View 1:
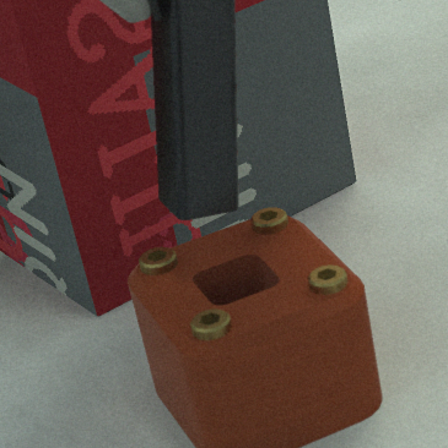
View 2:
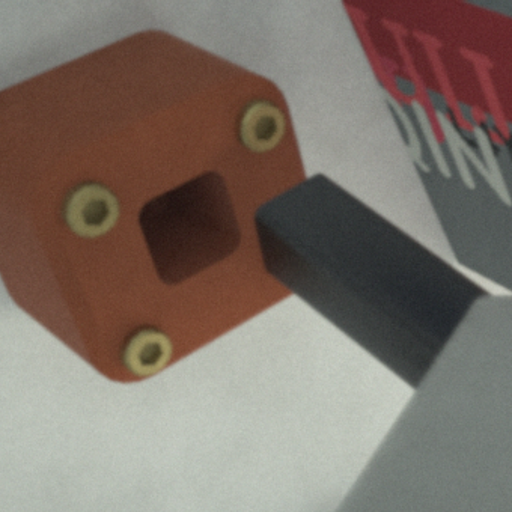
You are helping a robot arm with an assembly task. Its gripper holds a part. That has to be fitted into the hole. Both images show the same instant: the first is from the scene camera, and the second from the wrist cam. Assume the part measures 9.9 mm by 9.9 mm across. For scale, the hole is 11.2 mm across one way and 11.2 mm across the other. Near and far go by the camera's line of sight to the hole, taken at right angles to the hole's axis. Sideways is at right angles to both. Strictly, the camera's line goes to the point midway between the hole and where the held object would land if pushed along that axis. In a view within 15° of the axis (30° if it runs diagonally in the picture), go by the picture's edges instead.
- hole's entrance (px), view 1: (235, 279)
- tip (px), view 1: (198, 202)
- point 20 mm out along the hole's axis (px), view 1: (211, 166)
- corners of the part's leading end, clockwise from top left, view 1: (155, 196), (215, 184), (242, 209), (180, 221)
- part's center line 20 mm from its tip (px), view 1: (194, 80)
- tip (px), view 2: (295, 223)
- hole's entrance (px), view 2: (191, 228)
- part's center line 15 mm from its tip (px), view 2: (383, 290)
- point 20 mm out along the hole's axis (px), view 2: (293, 291)
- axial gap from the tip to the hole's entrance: 10.7 mm
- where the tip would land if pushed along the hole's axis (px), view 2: (242, 193)
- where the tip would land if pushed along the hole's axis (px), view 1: (211, 261)
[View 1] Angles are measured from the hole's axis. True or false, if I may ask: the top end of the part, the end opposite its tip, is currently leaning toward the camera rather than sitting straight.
False
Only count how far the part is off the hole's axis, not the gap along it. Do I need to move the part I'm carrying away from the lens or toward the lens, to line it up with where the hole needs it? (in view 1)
I need to move it toward the lens.
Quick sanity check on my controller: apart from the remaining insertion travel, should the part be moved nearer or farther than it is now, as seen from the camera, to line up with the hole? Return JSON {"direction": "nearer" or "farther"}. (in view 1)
{"direction": "nearer"}
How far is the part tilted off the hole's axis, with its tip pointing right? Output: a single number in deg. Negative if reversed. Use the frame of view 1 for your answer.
-10
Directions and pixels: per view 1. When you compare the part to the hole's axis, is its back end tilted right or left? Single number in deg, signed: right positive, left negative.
+10
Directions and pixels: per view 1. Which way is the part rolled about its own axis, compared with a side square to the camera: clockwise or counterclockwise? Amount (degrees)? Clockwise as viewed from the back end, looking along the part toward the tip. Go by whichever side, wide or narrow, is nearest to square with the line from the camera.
22 deg counterclockwise
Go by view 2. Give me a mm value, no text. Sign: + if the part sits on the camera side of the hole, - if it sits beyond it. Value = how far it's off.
-3.5
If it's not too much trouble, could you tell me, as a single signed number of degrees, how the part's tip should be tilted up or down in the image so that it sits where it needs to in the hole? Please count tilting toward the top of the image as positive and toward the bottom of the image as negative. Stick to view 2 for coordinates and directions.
-6°
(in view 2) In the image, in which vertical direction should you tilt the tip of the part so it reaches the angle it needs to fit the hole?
Down
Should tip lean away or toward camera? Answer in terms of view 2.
away
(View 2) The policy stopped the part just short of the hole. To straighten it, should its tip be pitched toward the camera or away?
Its tip should be pitched away from the camera.
